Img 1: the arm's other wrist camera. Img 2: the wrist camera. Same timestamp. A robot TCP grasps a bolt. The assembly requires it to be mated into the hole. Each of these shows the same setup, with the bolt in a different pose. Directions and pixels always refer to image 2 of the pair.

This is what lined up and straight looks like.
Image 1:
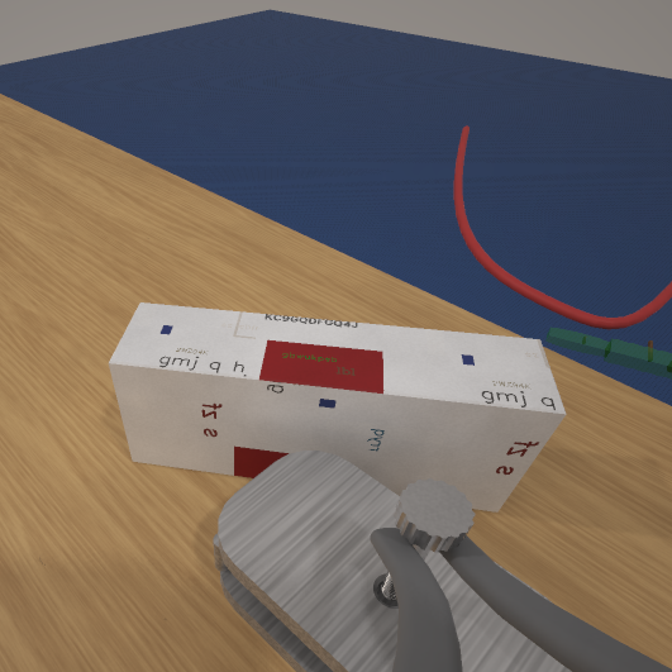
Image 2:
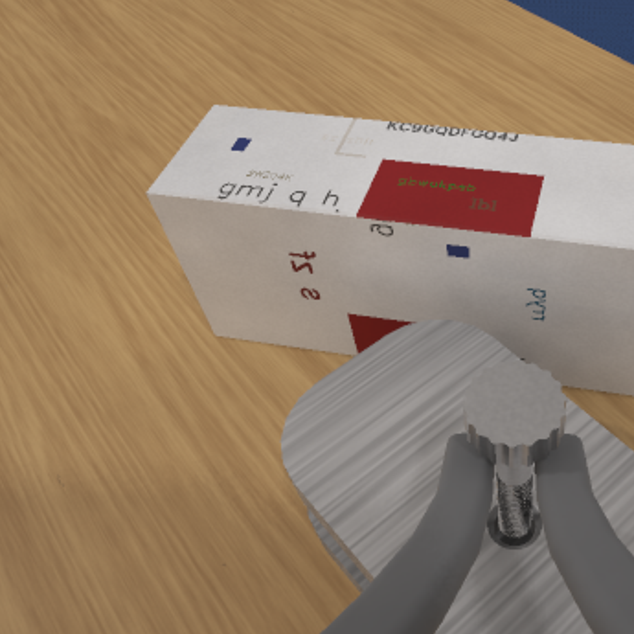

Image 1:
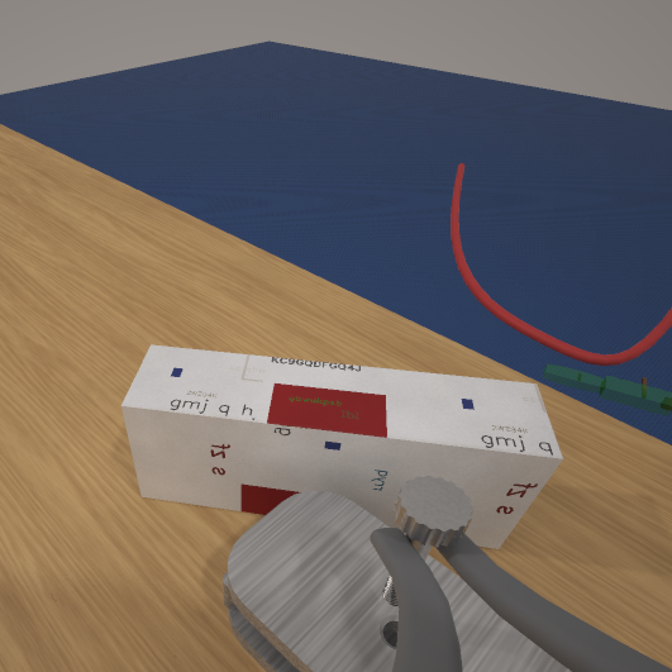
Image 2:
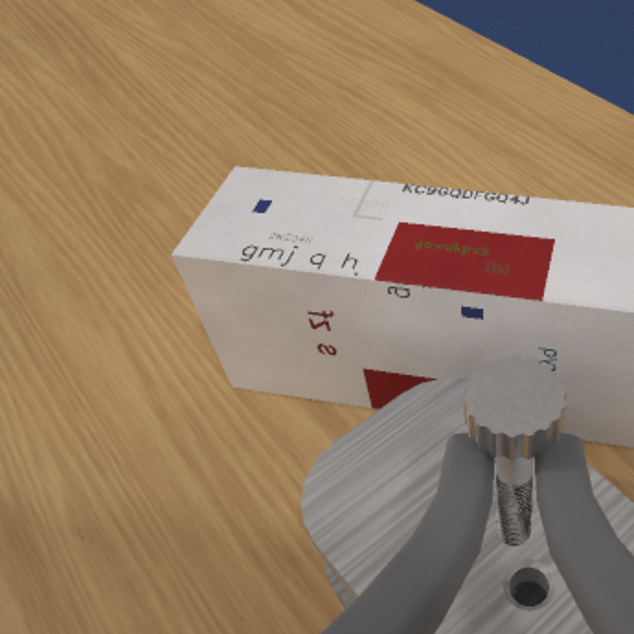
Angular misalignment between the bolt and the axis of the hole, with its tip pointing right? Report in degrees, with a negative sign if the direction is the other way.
0.0
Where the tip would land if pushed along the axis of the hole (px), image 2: (514, 560)

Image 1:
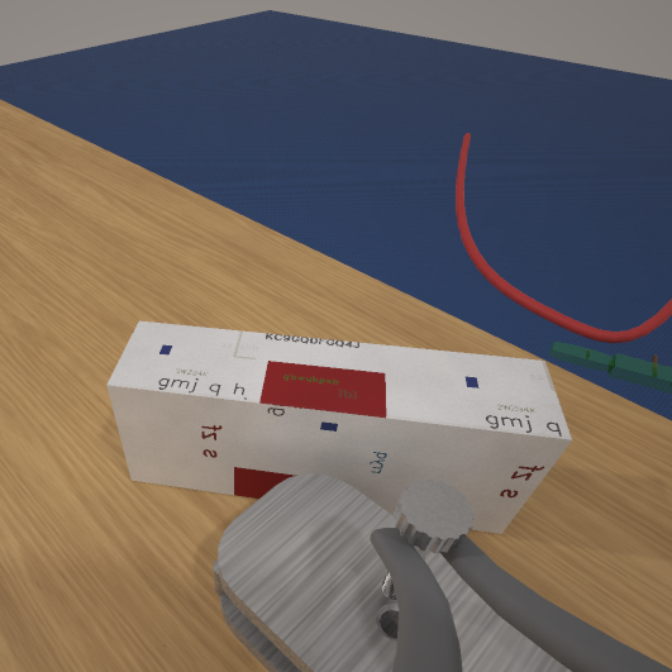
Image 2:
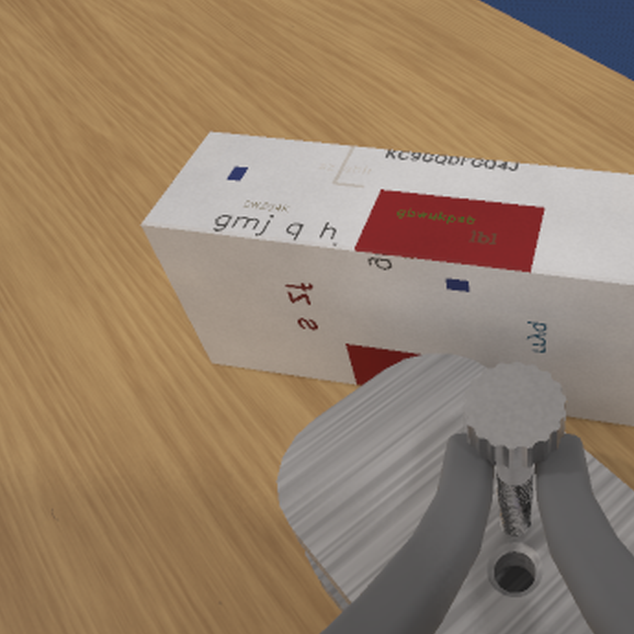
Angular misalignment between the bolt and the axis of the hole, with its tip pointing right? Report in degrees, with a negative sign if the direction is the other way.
+0.2
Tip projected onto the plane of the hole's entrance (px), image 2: (515, 528)
